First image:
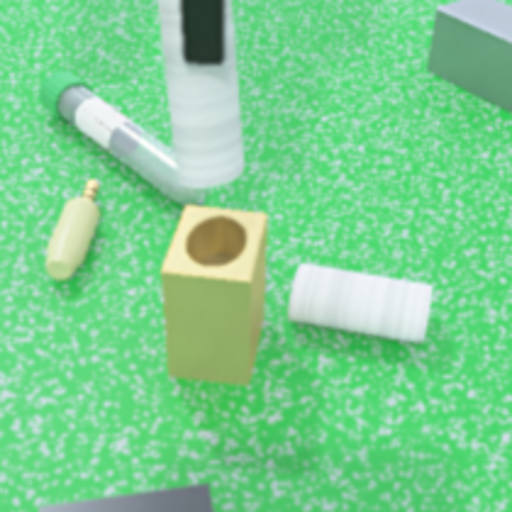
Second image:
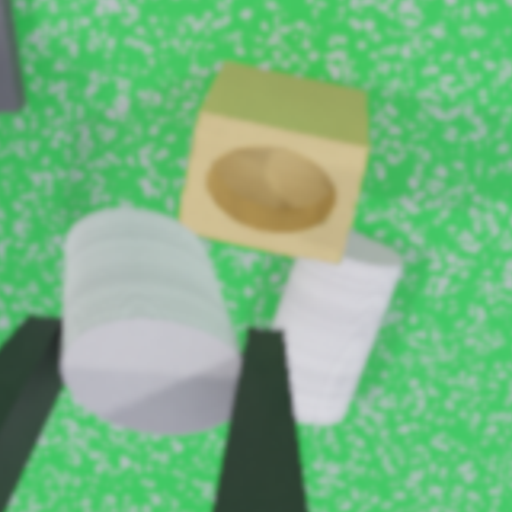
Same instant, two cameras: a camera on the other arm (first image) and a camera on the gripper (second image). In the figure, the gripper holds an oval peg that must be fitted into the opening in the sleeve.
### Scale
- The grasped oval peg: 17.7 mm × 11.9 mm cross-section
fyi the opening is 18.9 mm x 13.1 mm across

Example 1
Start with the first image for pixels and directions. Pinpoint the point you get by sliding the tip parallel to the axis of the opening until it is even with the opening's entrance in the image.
(213, 281)
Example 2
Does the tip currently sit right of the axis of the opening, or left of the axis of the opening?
left
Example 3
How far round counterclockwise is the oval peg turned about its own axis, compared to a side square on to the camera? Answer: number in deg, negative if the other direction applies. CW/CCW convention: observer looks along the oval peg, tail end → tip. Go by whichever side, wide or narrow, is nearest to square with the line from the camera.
-17.2
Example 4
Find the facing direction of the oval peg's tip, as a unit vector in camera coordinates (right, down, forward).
[0.02, 0.89, 0.45]
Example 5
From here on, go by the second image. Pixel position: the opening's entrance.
(270, 191)
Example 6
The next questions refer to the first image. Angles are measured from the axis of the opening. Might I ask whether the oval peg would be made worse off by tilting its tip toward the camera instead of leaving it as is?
Yes
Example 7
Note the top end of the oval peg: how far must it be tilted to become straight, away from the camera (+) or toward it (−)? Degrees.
-14.0°
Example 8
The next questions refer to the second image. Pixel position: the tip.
(137, 256)
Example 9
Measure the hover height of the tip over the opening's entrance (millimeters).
26.4
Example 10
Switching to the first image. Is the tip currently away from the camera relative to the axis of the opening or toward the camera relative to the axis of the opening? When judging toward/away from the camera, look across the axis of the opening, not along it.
toward
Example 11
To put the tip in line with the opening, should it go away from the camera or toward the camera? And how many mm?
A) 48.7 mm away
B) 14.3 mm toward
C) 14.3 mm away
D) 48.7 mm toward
C
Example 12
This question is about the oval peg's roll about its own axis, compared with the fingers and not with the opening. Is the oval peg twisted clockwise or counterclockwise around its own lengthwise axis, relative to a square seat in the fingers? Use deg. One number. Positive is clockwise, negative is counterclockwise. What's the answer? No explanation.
15.2
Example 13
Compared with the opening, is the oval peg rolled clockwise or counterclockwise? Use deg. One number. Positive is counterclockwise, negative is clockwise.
-4.0
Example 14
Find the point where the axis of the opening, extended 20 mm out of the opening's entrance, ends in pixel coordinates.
(215, 161)
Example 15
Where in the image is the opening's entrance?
(216, 240)
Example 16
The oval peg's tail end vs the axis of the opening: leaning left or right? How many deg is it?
4.0° left
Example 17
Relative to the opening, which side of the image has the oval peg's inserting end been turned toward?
Right
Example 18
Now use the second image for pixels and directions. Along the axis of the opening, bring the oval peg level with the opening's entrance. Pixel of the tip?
(172, 182)
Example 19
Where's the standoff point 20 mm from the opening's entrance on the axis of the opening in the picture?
(259, 247)
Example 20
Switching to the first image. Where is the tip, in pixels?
(211, 171)
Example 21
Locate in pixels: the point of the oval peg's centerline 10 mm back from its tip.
(206, 119)
